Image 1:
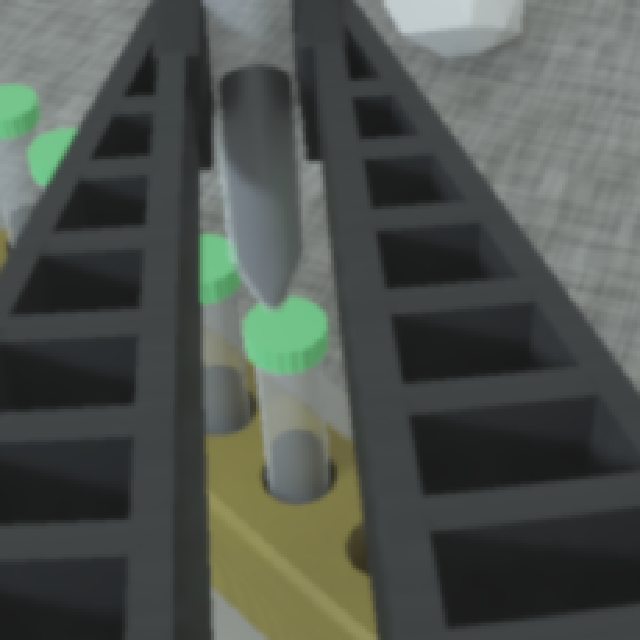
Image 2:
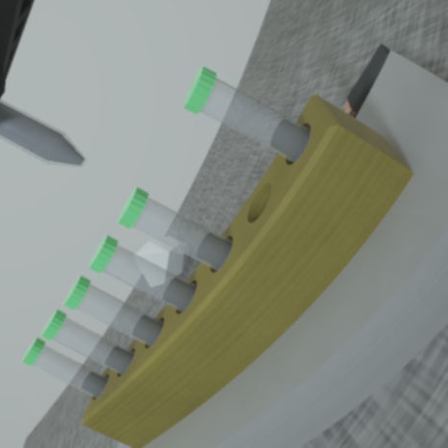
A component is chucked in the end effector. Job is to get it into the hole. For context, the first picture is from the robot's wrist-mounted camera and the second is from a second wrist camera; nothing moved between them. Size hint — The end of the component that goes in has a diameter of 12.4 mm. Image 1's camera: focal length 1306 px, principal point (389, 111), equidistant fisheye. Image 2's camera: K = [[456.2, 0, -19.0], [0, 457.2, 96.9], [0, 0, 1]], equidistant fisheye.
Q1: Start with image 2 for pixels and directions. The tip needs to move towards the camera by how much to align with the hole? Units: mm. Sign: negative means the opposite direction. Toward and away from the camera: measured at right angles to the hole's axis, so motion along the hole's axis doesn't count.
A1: -6.0
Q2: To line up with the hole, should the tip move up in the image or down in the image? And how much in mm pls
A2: 16.1 mm up
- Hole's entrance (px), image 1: (385, 546)
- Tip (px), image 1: (274, 306)
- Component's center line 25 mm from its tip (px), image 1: (263, 184)
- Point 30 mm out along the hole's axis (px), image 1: (383, 447)
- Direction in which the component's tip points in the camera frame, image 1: [0.01, 0.83, 0.56]
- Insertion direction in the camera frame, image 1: [0.01, 0.83, 0.56]
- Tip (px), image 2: (84, 163)
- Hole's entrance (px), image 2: (259, 203)
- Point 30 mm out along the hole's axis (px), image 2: (191, 166)
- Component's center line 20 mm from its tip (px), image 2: (34, 136)
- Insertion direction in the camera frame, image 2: [0.85, 0.44, -0.29]
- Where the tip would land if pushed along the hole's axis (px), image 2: (242, 246)
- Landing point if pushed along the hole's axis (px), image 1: (297, 546)
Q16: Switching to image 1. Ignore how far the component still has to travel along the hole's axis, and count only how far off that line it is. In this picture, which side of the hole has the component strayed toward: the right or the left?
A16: It has strayed toward the left.
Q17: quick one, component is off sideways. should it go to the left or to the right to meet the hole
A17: to the right
